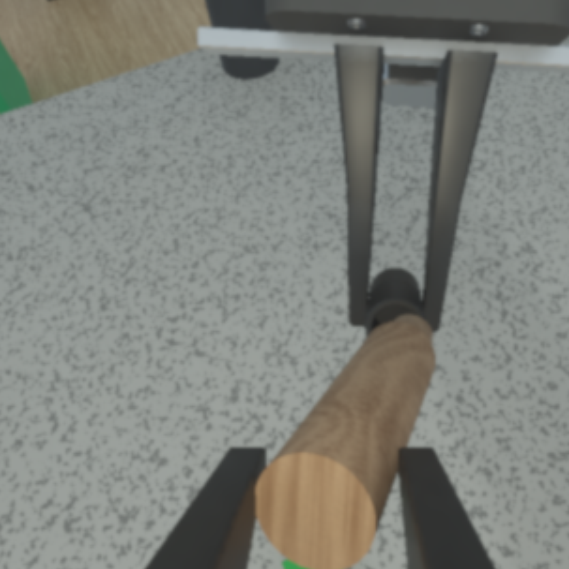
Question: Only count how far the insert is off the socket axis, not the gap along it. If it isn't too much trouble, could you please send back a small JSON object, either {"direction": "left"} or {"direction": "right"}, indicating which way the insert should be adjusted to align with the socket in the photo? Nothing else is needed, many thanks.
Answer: {"direction": "left"}

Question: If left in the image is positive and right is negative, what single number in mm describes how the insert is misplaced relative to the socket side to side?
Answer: -4.3 mm

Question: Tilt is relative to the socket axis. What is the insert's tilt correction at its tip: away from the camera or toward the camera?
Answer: The tip needs 3° toward the camera.

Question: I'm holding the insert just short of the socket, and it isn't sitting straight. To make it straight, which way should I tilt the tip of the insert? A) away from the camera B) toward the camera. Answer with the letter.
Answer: B

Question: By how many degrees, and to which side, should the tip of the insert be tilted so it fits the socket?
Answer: 12° to the left

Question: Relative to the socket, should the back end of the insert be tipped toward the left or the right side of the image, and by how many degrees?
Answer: Toward the right side, 12 degrees

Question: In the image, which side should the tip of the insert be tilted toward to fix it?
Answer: Left
